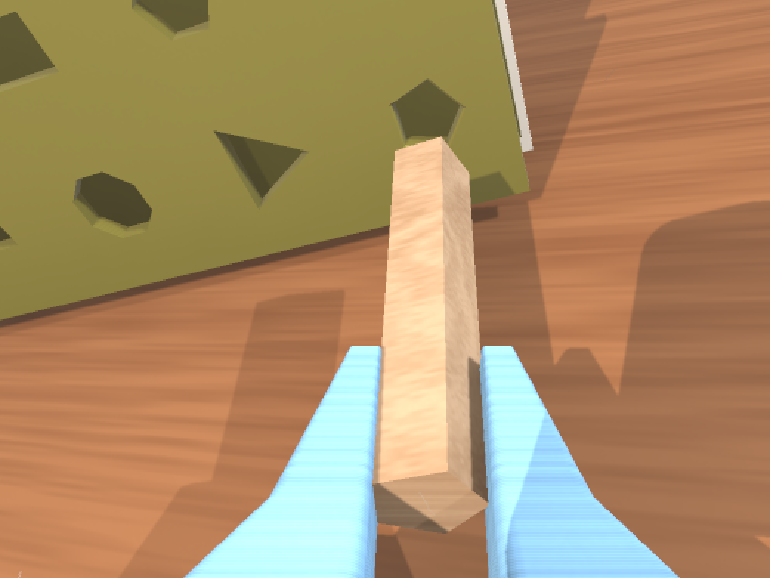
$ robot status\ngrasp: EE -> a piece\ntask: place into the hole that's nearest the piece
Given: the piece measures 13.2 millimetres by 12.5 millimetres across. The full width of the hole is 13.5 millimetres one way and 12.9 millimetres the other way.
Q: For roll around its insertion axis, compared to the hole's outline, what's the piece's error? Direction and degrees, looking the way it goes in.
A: Clockwise 16.3°

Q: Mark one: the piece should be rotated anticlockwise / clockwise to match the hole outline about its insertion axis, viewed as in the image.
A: anticlockwise

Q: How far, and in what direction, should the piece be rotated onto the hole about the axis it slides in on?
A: 16.3 degrees counterclockwise
